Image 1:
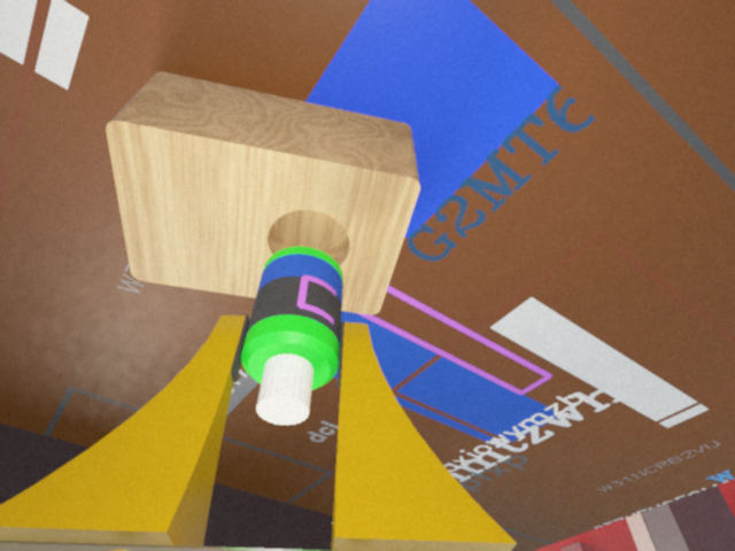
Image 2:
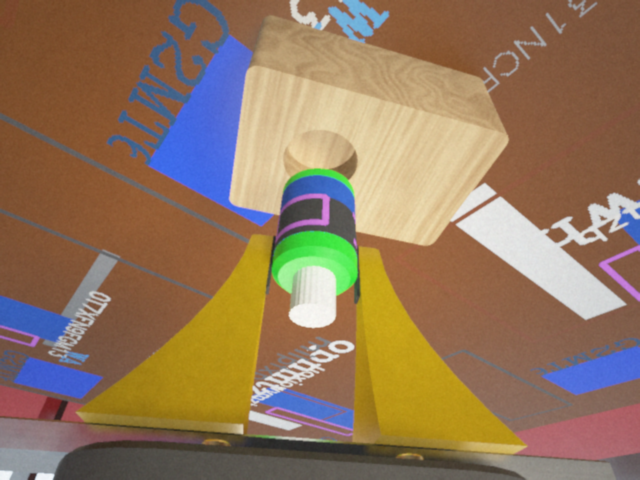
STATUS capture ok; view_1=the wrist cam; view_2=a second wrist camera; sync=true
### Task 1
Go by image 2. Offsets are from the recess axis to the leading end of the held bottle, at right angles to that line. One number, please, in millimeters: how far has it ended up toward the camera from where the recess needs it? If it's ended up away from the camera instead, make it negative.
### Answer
-1 mm
